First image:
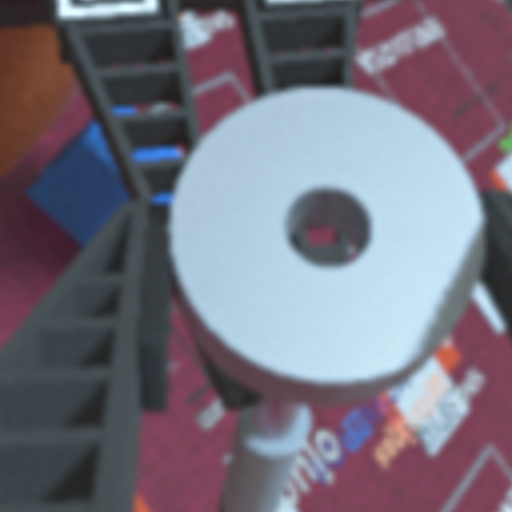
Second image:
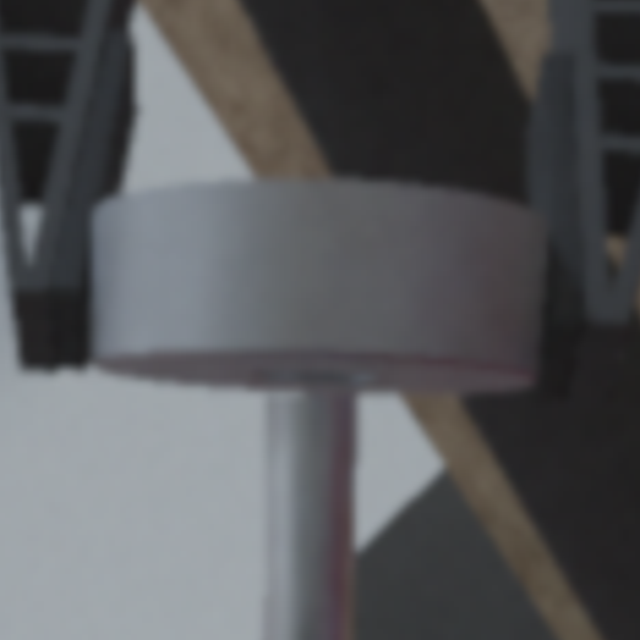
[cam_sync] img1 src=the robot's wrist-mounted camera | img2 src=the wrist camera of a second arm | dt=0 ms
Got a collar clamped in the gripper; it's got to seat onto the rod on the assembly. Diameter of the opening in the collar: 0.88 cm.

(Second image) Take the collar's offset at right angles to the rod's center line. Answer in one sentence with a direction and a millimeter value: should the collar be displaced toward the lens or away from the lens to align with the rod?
It should be displaced 1 mm away from the lens.

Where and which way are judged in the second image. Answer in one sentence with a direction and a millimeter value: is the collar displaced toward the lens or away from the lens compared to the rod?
It is displaced 1 mm toward the lens.

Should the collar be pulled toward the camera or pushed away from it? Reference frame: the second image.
pushed

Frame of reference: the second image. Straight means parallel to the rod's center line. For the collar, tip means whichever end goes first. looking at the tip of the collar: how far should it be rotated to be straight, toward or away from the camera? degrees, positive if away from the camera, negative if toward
+3.8°

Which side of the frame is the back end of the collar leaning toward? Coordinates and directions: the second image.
Right

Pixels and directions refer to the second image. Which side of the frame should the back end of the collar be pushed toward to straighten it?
Left

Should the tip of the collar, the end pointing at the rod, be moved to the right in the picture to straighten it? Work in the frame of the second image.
Yes
